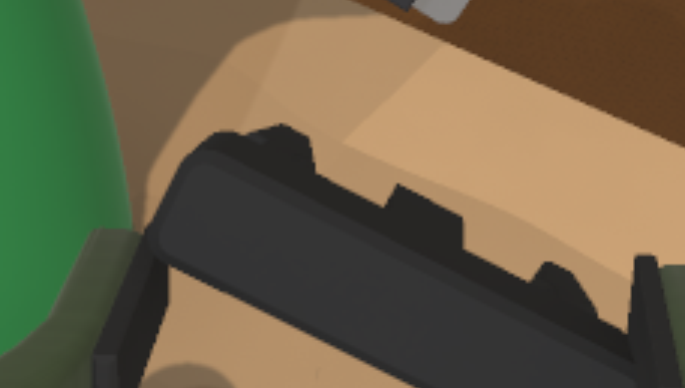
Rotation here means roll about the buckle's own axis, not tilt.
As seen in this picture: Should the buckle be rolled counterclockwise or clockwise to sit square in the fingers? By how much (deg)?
Counterclockwise, 23.9°

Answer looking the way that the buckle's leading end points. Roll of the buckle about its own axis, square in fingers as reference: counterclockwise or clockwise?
Clockwise

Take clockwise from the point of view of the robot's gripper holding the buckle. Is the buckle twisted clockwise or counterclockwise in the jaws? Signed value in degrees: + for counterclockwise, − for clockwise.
-23.9

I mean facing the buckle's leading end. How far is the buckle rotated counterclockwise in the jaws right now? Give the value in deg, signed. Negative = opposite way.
+23.9
